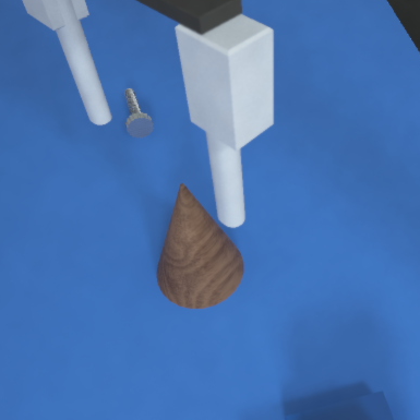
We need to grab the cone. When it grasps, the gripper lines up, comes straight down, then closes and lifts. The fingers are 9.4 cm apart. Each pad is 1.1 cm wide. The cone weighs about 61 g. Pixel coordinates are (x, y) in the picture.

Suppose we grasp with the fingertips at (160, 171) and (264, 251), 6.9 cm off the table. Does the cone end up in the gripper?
No
